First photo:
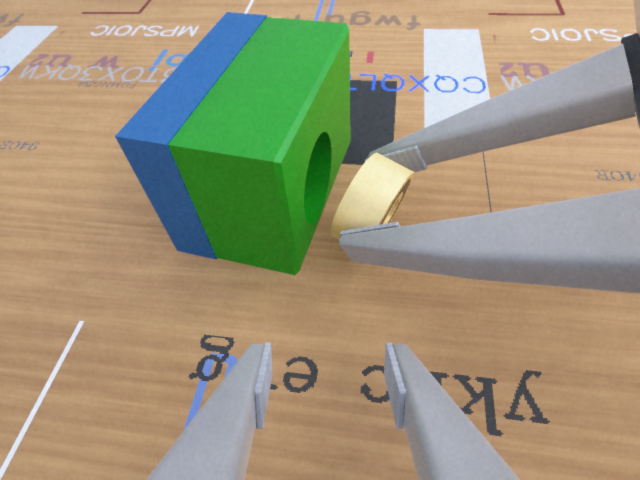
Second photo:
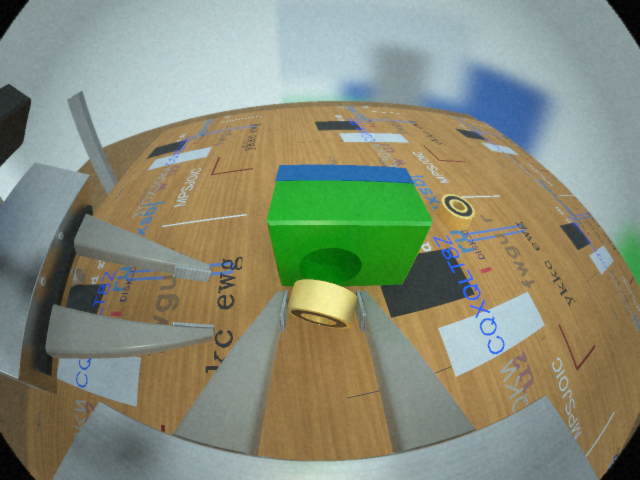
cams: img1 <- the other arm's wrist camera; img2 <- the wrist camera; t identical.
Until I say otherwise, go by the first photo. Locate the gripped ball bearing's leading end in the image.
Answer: (355, 195)

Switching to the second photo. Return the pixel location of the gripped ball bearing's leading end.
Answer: (325, 293)

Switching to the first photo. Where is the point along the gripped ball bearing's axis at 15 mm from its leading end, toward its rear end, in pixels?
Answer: (382, 210)

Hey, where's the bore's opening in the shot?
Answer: (318, 178)

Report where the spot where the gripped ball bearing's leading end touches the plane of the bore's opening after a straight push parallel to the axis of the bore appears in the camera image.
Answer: (316, 188)

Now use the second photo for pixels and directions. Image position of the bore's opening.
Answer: (330, 268)

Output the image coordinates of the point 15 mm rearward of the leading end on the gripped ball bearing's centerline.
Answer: (320, 313)

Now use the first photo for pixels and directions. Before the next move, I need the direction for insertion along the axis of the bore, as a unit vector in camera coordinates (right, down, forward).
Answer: [-0.96, -0.19, 0.22]

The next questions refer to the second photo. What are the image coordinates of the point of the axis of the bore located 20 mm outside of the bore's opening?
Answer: (331, 292)

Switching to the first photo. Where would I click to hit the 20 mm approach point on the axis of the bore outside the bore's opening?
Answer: (358, 185)

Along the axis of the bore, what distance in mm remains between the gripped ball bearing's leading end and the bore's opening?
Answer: 19.1 mm

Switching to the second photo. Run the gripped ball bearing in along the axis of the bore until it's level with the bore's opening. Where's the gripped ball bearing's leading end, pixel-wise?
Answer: (325, 270)

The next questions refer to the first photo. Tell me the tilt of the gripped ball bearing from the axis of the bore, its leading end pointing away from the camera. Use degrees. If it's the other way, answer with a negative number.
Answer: 2

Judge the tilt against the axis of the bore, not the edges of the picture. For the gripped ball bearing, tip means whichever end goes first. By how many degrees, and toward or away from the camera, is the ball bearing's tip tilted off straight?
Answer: 2 degrees, away from the camera.

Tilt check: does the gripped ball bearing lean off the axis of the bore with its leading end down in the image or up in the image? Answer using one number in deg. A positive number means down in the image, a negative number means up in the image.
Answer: -19

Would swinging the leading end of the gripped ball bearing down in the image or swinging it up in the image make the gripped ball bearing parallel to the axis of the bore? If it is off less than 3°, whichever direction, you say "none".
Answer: down

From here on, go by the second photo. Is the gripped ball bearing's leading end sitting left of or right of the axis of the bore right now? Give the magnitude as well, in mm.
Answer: left, 4.0 mm

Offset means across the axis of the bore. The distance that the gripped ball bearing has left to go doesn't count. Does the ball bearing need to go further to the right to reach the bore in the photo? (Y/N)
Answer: Y
